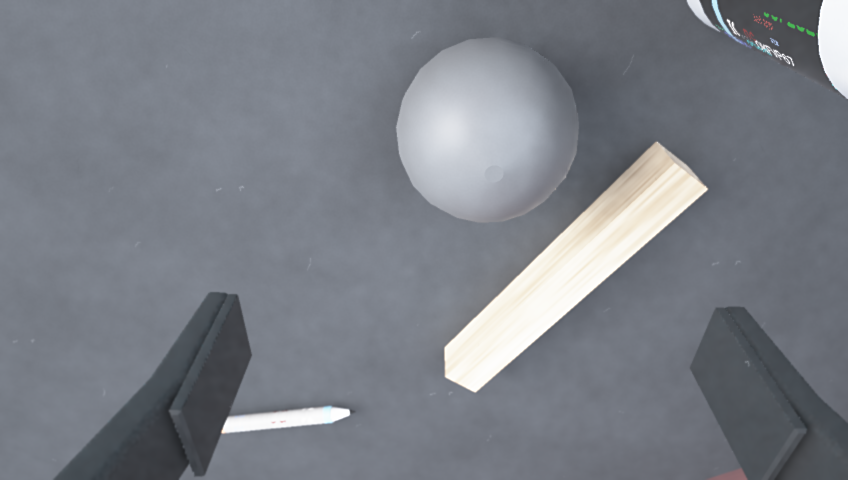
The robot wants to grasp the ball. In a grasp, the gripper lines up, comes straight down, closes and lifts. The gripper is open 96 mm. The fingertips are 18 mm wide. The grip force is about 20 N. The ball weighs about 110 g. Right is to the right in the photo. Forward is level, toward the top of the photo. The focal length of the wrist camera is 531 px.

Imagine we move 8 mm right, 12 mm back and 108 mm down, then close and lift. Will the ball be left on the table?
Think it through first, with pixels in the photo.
Open fingertips: (354, 158) and (599, 164)
Their height above the table: 40 mm
Way in: clear.
The fingers overlap it by 30 mm from their tips.
Width at the pads: 68 mm
Once gripped, the pads press on it about 10° from head-on.
Weight: about 110 g
Center of mass: (486, 133), 10 mm horizontally from the middle of where it's gripped
The pads can hold that.
Answer: No.

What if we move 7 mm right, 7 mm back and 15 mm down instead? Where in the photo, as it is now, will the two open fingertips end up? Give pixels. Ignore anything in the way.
(297, 303) and (693, 314)

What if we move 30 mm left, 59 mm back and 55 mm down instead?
(239, 339) and (506, 347)

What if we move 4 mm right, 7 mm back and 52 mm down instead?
(315, 223) and (636, 231)

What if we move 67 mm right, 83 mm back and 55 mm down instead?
(503, 387) and (754, 394)

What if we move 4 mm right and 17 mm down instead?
(284, 275) and (688, 286)

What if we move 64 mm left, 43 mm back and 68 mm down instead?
(150, 281) and (412, 288)

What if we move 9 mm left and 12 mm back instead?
(217, 365) and (646, 377)
